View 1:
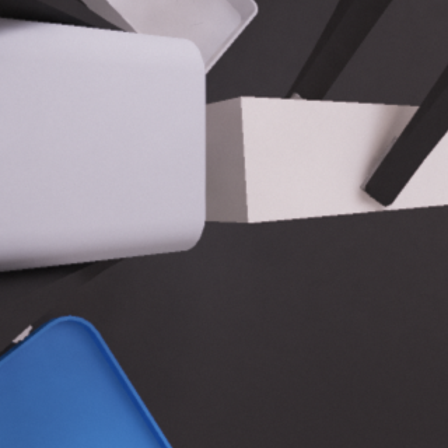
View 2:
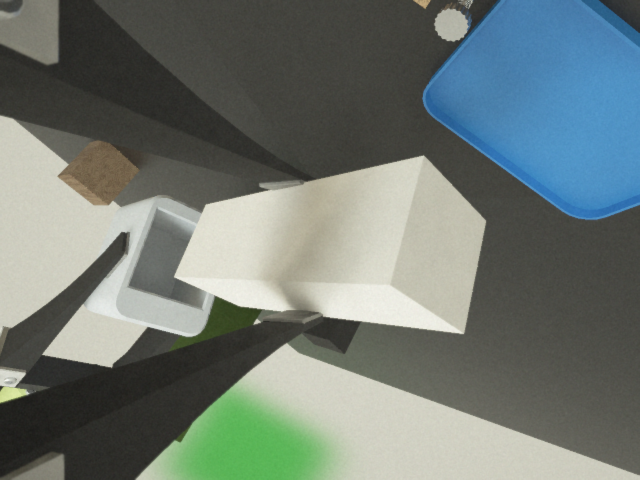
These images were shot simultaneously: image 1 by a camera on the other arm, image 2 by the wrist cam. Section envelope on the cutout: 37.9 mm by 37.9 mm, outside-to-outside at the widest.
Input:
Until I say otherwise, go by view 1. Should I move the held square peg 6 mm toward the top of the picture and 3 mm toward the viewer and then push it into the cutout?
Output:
No. Turn the held square peg 5° anticlockwise, as seen from its rear end. Then make that move, and slide it straight in.
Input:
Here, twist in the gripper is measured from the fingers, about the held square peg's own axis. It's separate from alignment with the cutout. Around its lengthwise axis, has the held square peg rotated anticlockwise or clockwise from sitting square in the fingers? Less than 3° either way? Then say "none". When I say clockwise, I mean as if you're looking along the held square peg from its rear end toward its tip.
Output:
clockwise
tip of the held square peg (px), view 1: [205, 162]
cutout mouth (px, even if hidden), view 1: [128, 143]
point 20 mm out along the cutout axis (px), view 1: [188, 143]
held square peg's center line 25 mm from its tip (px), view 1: [266, 161]
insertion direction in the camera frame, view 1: [-0.85, 0.00, -0.52]
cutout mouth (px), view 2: [181, 260]
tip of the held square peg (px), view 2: [223, 256]
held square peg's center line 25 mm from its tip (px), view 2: [254, 255]
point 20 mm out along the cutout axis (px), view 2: [200, 259]
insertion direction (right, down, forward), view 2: [-0.68, 0.04, 0.73]
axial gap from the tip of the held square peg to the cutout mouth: 29 mm
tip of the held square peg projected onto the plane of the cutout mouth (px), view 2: [193, 257]
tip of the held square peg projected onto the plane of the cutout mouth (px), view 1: [121, 164]
